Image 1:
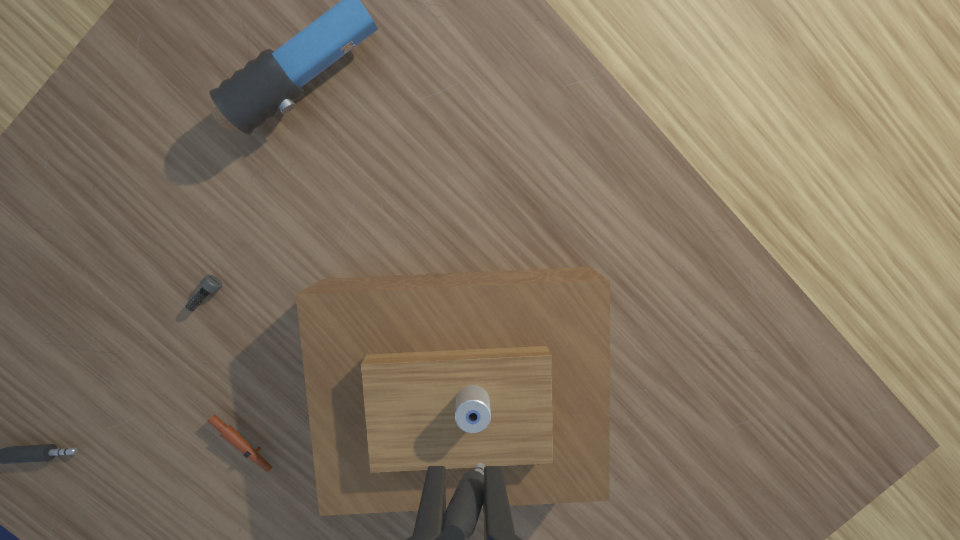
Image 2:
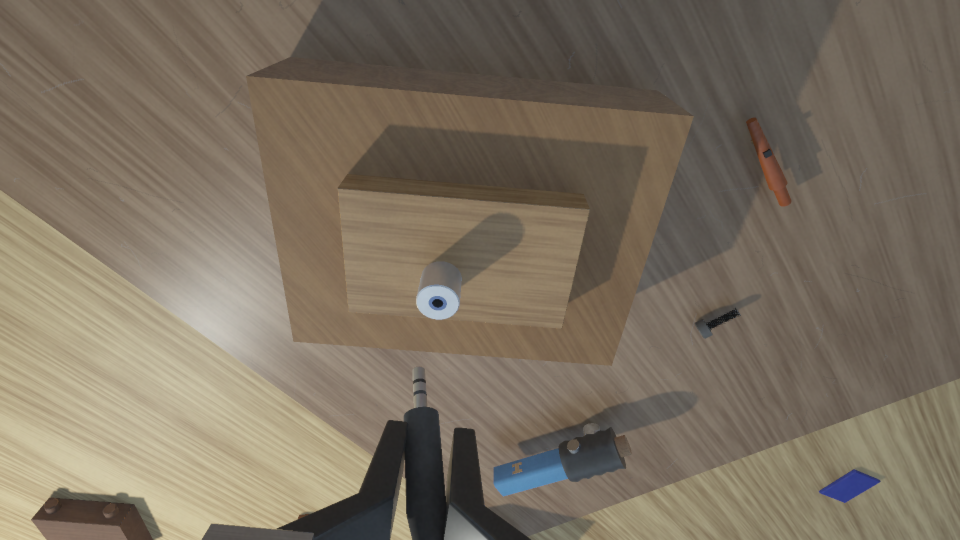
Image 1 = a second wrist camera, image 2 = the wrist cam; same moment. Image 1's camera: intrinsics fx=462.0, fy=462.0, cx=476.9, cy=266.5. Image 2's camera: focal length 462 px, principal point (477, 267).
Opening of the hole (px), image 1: (473, 417)
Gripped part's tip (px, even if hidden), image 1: (481, 467)
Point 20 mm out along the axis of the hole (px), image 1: (473, 443)
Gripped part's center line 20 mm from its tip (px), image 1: (470, 493)
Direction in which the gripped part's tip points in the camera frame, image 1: [0.16, 0.04, 0.99]
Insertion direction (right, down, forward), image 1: [-0.02, -0.16, 0.99]
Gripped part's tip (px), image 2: (418, 368)
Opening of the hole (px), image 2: (437, 303)
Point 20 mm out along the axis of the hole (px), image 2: (431, 343)
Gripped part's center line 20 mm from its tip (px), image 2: (422, 437)
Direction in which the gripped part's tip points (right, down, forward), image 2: [-0.14, -0.70, 0.70]
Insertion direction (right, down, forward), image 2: [0.02, -0.54, 0.84]
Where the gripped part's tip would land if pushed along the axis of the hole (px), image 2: (431, 298)
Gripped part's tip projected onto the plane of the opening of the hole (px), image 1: (478, 421)
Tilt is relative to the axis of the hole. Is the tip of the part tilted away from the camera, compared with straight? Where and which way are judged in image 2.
No
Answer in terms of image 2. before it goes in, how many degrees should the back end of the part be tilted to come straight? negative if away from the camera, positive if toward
+10.8°
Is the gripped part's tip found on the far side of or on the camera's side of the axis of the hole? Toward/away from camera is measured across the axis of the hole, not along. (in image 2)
Camera's side
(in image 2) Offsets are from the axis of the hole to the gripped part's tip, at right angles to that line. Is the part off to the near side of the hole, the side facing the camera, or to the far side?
near
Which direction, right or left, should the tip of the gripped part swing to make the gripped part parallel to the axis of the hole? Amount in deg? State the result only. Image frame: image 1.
10.2° left
